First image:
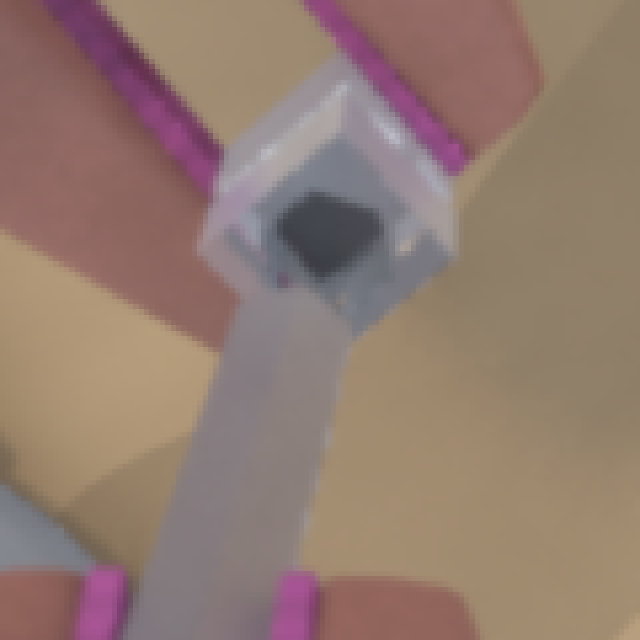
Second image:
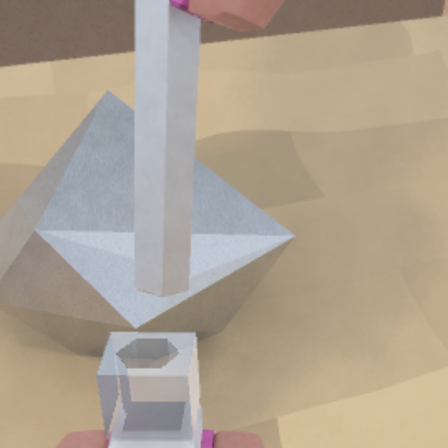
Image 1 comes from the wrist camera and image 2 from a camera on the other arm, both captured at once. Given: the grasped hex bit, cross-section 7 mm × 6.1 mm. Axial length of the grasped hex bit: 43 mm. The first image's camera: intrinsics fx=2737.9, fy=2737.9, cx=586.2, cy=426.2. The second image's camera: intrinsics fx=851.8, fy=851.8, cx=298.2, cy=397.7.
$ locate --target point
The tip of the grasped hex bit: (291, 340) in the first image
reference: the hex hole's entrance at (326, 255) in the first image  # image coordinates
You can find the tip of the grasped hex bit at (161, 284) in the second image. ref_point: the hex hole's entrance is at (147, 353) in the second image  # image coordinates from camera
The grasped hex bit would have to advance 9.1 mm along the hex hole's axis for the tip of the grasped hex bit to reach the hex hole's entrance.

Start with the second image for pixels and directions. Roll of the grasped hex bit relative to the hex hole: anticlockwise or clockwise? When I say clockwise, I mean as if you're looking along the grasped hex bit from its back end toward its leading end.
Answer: Clockwise

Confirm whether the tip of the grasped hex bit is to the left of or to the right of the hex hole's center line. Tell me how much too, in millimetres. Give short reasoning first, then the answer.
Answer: Leading end at (161, 284), hex hole at (147, 353)
Gap along the axis ≈ 9.1 mm
Pushed straight in, it lands at (167, 351)
Its miss has a component of 20.0 px to the right
Scale that way ≈ 8.37 px/mm
Offset = 20.0 / 8.37 = 2.4 mm
Answer: Right, 2.4 mm

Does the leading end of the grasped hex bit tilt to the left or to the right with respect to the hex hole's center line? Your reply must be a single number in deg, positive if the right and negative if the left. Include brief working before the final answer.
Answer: Leading end at (161, 284)
30 mm back along its center line: (167, 3)
If it were straight, that would be at (134, 1)
The difference has a component of 32.8 px to the right
At about 10.68 px/mm, that's 32.8 / 10.68 = 3.1 mm
Its back end leans asin(3.1 / 30) = 6° that way, so its leading end points to the left
Answer: -6
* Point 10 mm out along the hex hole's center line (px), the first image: (319, 312)
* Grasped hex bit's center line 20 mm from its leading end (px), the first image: (240, 512)
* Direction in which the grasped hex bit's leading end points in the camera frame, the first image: [0.02, -0.43, 0.90]
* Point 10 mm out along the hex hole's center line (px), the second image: (139, 279)
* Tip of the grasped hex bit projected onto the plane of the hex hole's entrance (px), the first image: (300, 286)

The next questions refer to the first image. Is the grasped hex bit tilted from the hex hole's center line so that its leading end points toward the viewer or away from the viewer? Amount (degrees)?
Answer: Toward, 5°
